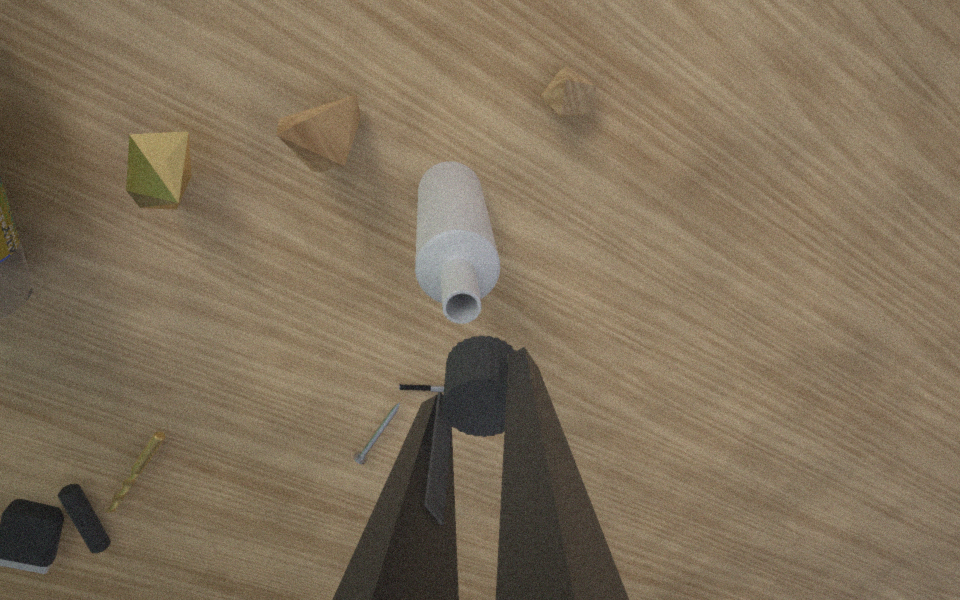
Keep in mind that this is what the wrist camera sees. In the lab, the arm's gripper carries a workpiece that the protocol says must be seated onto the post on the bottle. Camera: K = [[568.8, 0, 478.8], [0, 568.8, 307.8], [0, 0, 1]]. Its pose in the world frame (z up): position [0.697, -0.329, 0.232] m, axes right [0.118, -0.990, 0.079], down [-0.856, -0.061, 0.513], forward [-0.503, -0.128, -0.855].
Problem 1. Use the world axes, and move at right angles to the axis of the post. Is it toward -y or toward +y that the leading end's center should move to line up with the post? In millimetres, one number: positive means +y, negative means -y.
4.2
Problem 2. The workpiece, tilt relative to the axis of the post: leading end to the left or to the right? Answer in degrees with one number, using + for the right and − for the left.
5.4
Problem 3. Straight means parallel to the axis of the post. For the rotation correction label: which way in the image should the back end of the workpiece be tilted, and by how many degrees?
Right, 5.4°
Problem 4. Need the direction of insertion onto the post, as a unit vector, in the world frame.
[0.00, 0.00, -1.00]
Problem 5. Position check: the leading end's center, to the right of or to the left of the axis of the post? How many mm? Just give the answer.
Right, 3.7 mm
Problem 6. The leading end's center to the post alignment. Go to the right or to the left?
Left
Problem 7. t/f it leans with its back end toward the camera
false
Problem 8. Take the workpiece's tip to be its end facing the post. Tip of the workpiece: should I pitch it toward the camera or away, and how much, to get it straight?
Away, 3.3°
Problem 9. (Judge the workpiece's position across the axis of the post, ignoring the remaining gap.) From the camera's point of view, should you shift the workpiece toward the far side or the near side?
The near side
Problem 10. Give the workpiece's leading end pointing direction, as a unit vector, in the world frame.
[0.08, -0.08, -0.99]
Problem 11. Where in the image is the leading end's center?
(483, 364)
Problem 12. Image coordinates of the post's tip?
(461, 307)
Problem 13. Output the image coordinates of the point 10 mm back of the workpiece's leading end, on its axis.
(482, 392)
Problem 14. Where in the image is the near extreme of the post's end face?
(459, 290)
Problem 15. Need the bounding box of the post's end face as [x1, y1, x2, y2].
[442, 290, 481, 324]
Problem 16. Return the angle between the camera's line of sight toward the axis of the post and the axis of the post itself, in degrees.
31.0 deg
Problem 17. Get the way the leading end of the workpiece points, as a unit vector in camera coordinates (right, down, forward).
[0.01, -0.57, 0.82]
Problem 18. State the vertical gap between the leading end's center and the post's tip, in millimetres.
23.5 mm
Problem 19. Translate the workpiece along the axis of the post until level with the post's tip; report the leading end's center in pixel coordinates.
(476, 314)
